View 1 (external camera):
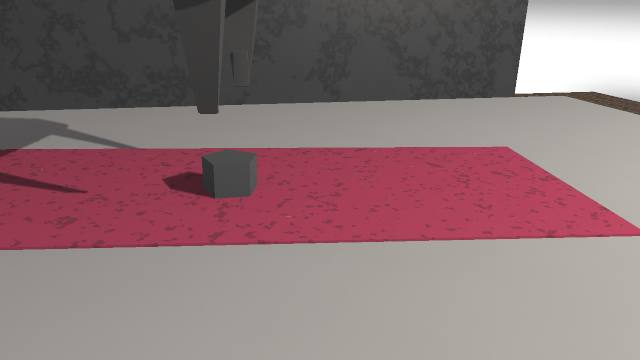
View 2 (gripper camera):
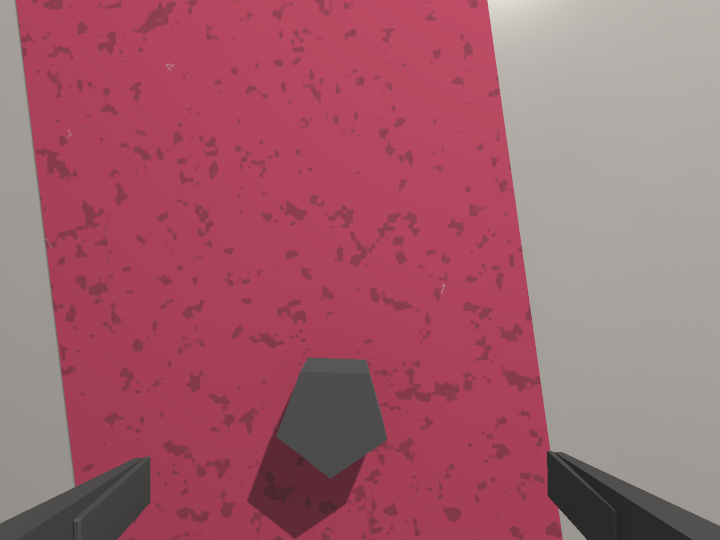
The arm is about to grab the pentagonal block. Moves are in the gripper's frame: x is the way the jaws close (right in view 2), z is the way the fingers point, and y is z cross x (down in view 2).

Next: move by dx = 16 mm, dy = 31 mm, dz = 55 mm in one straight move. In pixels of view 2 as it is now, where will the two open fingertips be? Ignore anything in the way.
(257, 487) and (520, 483)

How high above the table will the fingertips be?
19 mm

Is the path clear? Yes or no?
Yes

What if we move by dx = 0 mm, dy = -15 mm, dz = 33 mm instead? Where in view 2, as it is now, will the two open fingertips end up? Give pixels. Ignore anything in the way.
(197, 388) and (501, 385)
